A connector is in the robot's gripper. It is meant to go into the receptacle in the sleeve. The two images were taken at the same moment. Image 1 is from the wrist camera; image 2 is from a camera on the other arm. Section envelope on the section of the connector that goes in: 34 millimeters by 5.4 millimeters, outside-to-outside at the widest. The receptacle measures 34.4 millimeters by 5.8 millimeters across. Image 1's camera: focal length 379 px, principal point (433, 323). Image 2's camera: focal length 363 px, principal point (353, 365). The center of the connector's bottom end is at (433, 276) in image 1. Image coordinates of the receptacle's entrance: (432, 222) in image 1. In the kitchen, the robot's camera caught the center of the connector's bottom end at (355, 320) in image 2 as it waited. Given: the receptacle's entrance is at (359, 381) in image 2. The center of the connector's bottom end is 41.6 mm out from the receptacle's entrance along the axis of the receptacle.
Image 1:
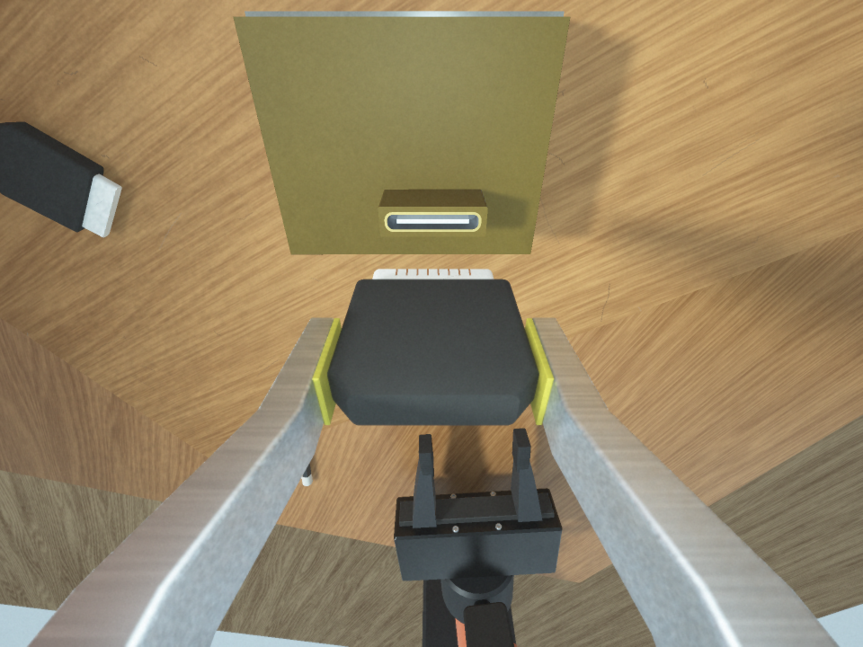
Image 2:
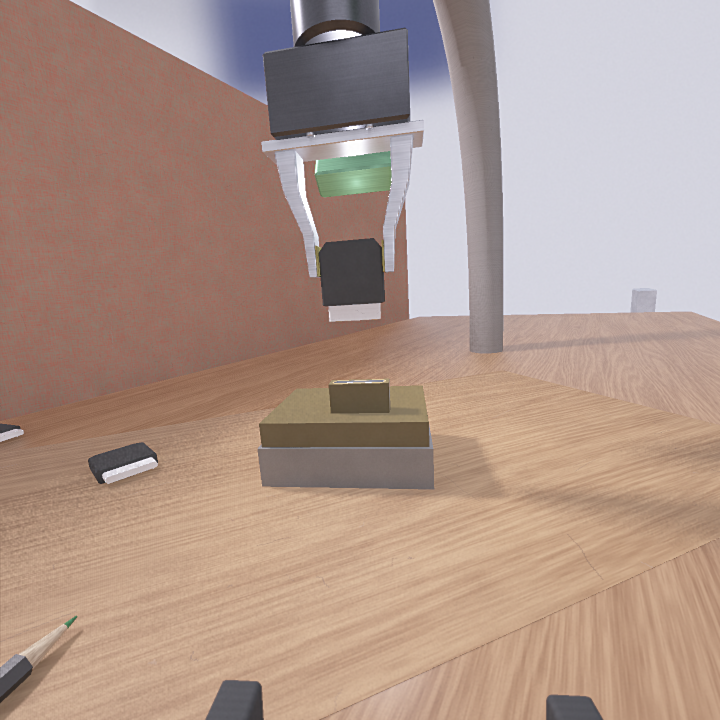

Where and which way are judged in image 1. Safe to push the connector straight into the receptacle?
Yes. It's lined up and straight, so guide it straight in.
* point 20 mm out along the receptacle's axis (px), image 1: (433, 244)
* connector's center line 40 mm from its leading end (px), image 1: (433, 373)
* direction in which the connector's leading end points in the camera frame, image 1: [0.00, -0.59, 0.81]
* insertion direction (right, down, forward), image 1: [0.00, -0.59, 0.81]
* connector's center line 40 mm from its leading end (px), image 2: (351, 257)
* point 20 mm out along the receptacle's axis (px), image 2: (357, 352)
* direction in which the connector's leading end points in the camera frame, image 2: [0.07, 0.98, 0.20]
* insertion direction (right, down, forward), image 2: [0.06, 0.98, 0.20]
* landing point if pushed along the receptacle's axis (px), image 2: (359, 381)
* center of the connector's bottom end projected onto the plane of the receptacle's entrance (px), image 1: (432, 222)
